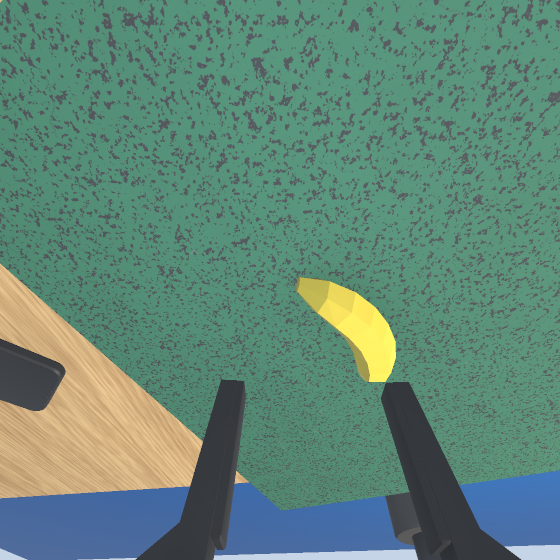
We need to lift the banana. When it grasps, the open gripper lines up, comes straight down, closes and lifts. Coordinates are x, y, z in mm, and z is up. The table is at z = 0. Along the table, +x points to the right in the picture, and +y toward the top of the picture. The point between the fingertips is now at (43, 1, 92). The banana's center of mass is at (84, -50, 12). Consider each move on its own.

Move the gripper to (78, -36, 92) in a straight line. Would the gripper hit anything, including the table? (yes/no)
no

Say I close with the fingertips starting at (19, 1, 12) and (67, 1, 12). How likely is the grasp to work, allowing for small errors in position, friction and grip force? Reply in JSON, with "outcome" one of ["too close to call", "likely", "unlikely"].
{"outcome": "unlikely"}
